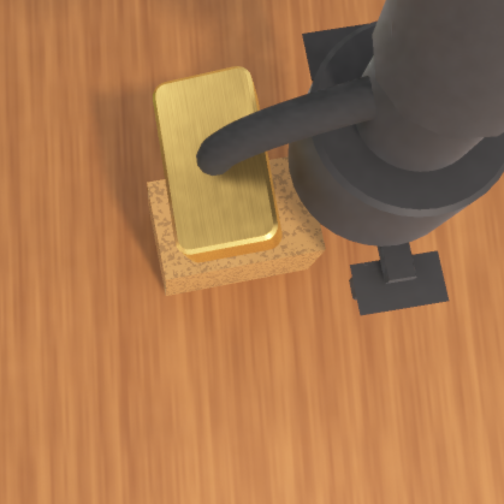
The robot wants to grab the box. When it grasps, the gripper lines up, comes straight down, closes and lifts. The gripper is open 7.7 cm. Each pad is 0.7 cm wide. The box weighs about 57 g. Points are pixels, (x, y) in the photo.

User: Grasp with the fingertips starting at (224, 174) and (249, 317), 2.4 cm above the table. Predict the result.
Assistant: It's held firmly, and lifts cleanly.
